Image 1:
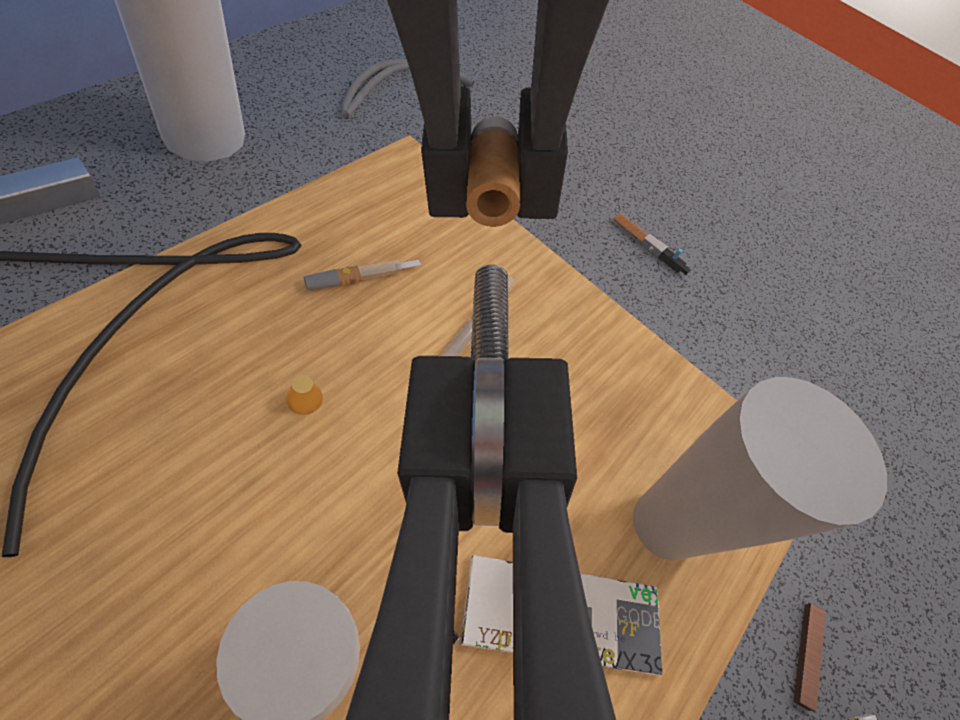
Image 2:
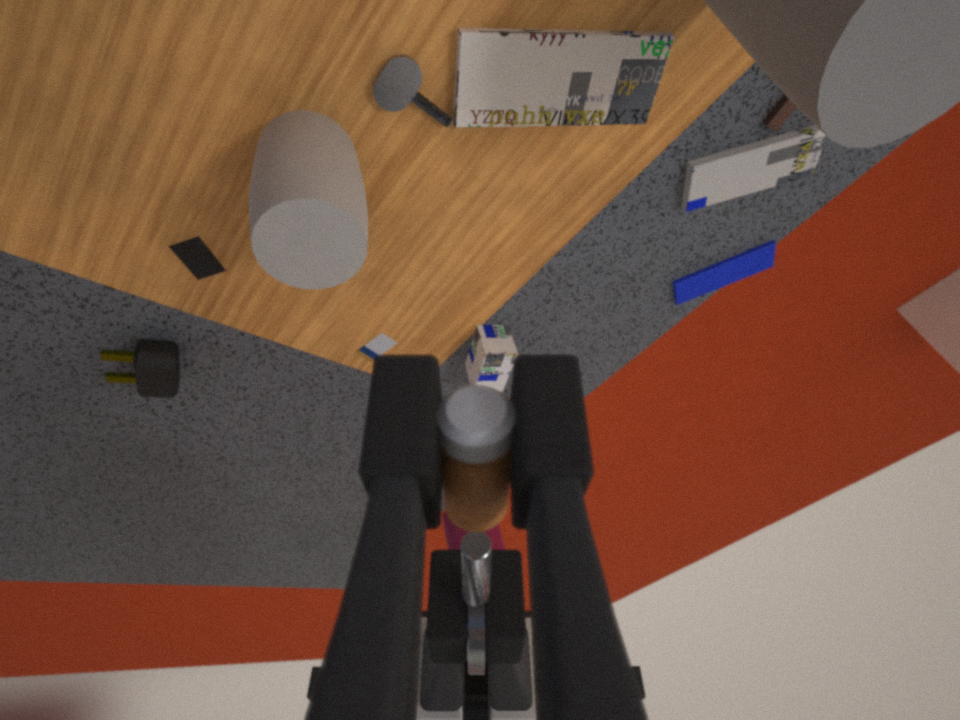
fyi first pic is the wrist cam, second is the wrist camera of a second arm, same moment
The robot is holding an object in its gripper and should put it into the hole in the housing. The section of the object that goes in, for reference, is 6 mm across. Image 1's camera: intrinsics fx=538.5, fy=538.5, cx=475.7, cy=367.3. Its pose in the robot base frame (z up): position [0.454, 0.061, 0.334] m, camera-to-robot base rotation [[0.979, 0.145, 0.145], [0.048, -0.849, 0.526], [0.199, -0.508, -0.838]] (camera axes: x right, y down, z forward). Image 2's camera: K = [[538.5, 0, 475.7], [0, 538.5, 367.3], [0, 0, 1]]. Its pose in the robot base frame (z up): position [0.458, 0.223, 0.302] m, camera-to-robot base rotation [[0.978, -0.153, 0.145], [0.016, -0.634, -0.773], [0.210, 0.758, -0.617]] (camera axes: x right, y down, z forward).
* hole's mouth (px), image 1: (493, 205)
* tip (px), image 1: (491, 276)
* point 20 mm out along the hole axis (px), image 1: (491, 279)
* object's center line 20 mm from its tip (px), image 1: (489, 368)
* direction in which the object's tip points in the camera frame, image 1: [0.03, -0.81, 0.59]
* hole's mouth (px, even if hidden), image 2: (476, 502)
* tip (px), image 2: (476, 544)
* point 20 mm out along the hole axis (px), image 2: (476, 556)
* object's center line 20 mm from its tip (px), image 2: (476, 586)
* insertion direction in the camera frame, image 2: [0.00, -0.69, -0.73]
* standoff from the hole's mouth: 18 mm
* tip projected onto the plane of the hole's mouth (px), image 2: (476, 495)
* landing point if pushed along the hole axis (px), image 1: (492, 211)
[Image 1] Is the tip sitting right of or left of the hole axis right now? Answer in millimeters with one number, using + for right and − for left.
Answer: 0
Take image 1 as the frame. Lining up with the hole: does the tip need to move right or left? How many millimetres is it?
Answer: 0 mm
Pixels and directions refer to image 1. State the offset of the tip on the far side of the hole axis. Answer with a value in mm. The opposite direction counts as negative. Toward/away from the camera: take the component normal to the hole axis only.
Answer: 1
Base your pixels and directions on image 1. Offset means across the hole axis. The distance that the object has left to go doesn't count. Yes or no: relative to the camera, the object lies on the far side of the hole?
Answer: Yes
